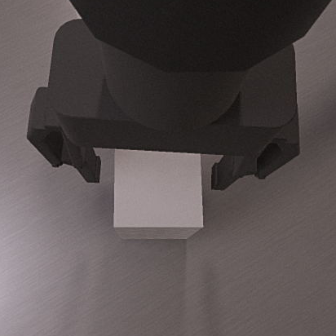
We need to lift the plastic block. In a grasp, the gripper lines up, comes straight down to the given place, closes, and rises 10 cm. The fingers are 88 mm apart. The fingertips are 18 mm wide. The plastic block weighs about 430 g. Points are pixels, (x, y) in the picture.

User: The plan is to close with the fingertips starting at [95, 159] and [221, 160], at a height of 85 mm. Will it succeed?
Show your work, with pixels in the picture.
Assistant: Way in: clear.
The fingers overlap it by 8 mm from their tips.
Width at the pads: 57 mm
Once gripped, the pads press on it head-on.
Weight: about 430 g
Center of mass: [155, 177], 3 mm horizontally from the middle of where it's gripped
The pads can hold that.
Answer: Yes
